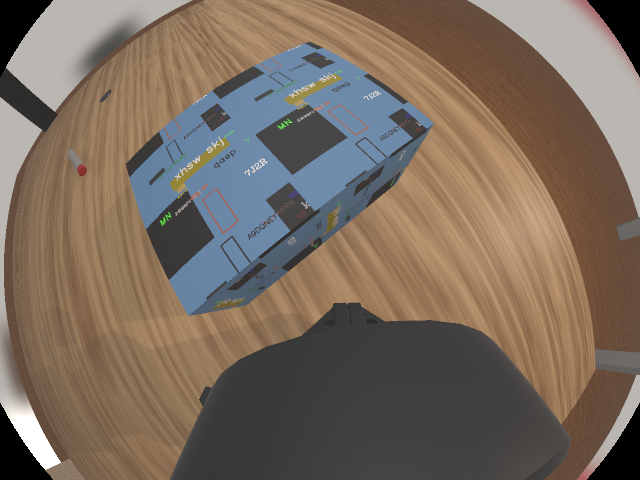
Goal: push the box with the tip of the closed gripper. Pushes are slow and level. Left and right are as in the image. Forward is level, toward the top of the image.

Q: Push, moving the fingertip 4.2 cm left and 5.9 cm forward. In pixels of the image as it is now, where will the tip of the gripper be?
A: (262, 196)

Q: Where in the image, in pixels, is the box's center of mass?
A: (271, 165)

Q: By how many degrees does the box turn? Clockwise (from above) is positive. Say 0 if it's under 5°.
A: 21

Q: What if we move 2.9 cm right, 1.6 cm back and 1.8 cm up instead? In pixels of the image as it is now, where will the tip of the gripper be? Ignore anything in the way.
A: (418, 350)

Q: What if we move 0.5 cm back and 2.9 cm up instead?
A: (354, 337)

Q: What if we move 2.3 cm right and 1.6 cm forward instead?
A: (393, 277)
